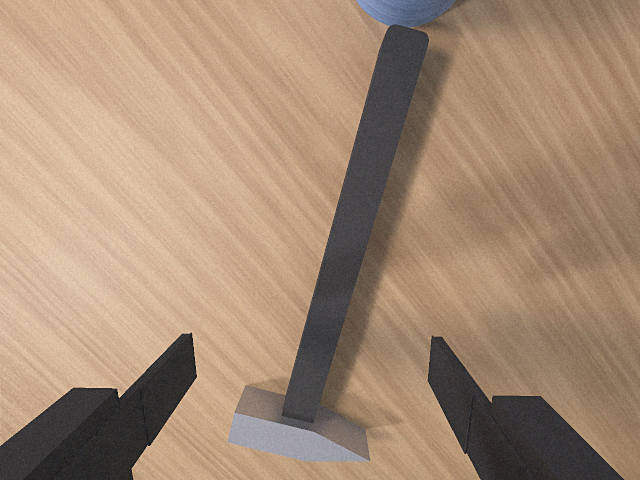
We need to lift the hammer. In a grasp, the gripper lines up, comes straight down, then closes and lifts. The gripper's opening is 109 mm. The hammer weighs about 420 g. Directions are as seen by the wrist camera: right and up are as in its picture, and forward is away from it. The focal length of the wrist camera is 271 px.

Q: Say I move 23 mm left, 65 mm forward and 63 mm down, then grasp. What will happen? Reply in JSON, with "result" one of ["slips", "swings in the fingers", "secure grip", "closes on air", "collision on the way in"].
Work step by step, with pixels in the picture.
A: Open fingertips: (204, 405) and (358, 409)
Their height above the table: 13 mm
Way in: clear.
The fingers overlap it by 12 mm from their tips.
Width at the pads: 64 mm
Once gripped, the pads press on it about 15° from head-on.
Weight: about 420 g
Center of mass: (296, 403), 13 mm horizontally from the middle of where it's gripped
The pads can hold that.
Answer: {"result": "secure grip"}
